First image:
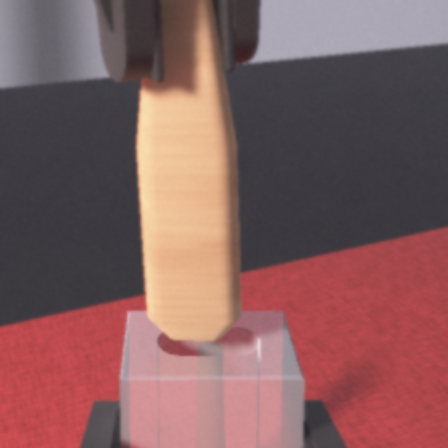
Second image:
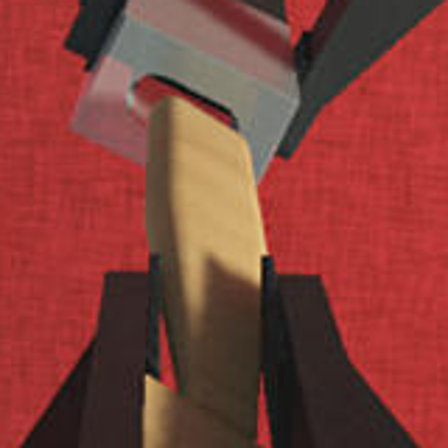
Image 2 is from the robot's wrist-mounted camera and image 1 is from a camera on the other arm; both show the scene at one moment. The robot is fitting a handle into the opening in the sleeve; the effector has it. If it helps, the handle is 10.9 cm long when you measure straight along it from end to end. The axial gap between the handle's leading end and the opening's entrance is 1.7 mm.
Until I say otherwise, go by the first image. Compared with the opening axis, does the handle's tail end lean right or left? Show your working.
Leading end at [195, 333]
50 mm back along its center line: [182, 60]
If it were straight, that would be at [195, 58]
The difference has a component of 12.8 px left
At about 6.02 px/mm, that's 12.8 / 6.02 = 2.1 mm
Its tail end leans asin(2.1 / 50) = 2° that way, so its leading end points right
So: Left

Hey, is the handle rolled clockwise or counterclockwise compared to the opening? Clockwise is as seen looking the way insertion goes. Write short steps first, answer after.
Across its leading end, its midline runs from [167, 332] to [223, 333]
Matched to the opening, that would run from [167, 334] to [223, 331]
So it's rolled about 6° clockwise
So: Clockwise

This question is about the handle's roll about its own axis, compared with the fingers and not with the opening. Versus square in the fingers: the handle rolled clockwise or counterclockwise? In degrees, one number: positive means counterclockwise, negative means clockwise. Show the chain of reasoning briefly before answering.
Across its leading end, its midline runs from [167, 332] to [223, 333]
Square in the fingers, that would run from [170, 341] to [219, 324]
So it's rolled about 31° clockwise
So: -31

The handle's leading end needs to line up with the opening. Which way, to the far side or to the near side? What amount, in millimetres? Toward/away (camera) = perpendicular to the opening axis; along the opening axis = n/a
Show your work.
The first image: leading end at [195, 333], opening at [208, 340]
The second image: leading end at [197, 125], opening at [183, 116]
Let g be the gap along the axis, d the offset away from the first image's camera, and s the offset to the right in the first image
s ≈ -2.4 mm
In the first image it looks 1.2 mm out along the axis: 0.84 g + 0.54 d + 0.01 s = 1.2
In the second image it looks 1.2 mm out along the axis: 0.39 g + 0.85 d - 0.36 s = 1.2
Solving: g = 1.7 mm, d = -0.4 mm
So: Far side, 0.4 mm

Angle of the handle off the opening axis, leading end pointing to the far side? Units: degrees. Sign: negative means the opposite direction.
2
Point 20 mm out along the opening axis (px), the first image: [209, 236]
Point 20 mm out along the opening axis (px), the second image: [177, 175]
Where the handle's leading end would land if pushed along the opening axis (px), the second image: [198, 121]
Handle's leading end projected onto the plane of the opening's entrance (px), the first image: [195, 341]

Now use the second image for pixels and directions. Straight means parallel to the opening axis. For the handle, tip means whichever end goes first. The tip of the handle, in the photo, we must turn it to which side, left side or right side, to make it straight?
right

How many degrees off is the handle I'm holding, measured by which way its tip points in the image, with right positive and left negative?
-3°
